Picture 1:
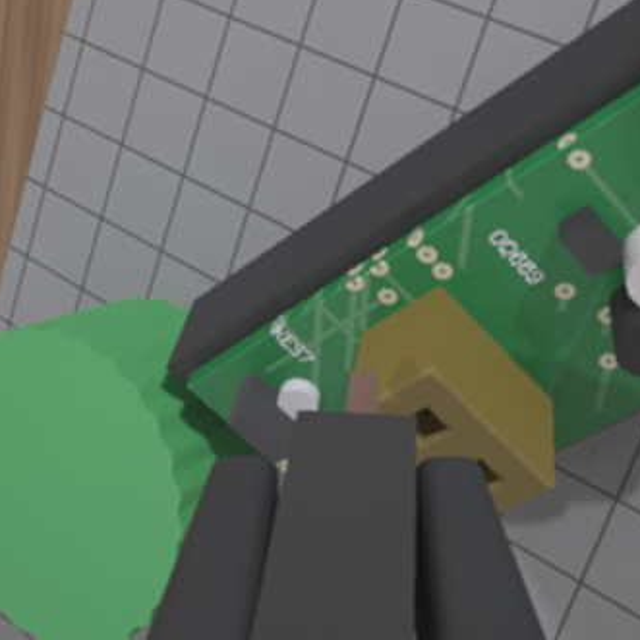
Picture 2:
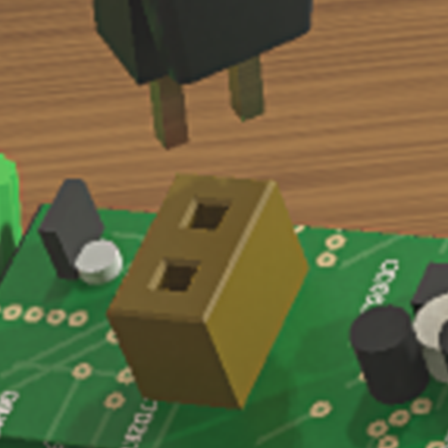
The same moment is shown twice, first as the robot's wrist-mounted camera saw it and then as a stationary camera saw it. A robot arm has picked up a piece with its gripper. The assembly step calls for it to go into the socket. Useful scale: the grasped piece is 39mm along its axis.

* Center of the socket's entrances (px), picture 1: (451, 453)
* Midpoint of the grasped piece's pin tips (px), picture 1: (363, 423)
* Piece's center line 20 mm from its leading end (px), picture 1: (347, 582)
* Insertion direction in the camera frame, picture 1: [0.14, -0.52, 0.84]
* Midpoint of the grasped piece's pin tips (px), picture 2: (210, 124)
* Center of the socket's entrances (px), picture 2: (190, 243)
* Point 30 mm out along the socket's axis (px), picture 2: (92, 4)
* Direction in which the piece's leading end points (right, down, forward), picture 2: [0.01, 0.66, 0.75]
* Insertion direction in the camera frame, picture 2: [0.22, 0.61, 0.76]
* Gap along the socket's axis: 5 mm
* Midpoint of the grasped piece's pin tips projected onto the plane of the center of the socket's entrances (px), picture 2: (224, 161)
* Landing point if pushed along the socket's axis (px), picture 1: (370, 386)

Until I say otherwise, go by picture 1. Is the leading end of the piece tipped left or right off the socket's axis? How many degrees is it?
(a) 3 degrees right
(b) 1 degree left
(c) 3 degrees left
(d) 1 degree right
c

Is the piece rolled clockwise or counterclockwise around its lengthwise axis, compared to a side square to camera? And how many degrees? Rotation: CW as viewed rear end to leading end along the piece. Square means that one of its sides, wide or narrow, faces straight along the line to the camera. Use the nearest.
Counterclockwise, 4 degrees

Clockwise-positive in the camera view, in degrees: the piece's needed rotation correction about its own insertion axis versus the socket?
-41°

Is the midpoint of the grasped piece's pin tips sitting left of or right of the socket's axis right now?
Left

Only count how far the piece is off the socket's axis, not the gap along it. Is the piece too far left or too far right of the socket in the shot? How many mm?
Left, 8 mm

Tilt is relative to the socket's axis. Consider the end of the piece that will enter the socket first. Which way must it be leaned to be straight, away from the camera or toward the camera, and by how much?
Toward the camera, 12°

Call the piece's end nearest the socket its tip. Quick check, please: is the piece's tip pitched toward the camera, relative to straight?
No

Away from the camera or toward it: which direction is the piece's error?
Toward the camera.

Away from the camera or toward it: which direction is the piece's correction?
Away from the camera.
